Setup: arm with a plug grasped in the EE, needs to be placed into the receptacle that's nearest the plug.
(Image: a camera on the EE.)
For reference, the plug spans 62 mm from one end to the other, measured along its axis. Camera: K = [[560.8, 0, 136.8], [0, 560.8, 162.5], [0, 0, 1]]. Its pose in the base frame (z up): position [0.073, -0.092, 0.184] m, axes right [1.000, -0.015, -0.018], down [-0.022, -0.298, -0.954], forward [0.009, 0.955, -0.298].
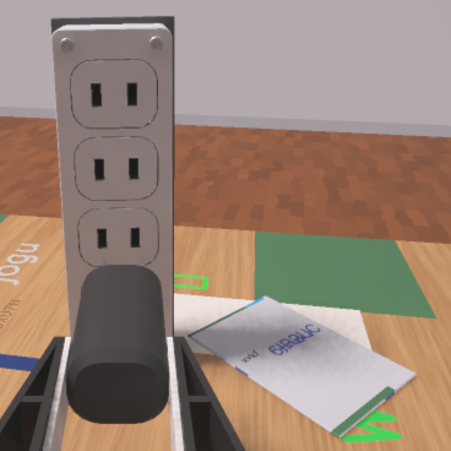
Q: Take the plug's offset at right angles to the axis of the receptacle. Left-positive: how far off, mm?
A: -2 mm
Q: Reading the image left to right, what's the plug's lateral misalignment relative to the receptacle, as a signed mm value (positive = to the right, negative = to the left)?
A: +2 mm
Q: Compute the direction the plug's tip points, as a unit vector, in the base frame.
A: [0.01, 1.00, 0.00]
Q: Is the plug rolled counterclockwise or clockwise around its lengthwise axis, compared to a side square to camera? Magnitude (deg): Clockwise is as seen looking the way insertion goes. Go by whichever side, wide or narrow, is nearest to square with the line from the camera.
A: Counterclockwise, 3°
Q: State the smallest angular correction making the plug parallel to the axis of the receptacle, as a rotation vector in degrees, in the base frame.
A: [0, 0, 1]
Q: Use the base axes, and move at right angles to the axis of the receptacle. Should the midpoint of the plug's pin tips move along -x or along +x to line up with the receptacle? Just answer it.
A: -x
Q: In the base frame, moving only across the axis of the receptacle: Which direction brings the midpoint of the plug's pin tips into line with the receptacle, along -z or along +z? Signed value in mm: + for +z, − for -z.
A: -2
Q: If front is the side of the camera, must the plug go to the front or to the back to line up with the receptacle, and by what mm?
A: To the back, 2 mm.
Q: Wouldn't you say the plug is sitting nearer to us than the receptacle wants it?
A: Yes
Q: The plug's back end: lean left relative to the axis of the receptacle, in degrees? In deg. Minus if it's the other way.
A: +1
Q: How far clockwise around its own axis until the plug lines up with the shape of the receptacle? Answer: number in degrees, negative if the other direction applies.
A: -1
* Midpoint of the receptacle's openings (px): (118, 238)
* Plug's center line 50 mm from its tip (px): (118, 361)
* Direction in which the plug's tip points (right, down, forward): [0.00, -0.30, 0.95]
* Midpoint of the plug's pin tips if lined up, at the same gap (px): (117, 272)
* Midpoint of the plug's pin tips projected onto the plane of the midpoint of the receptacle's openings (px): (124, 233)
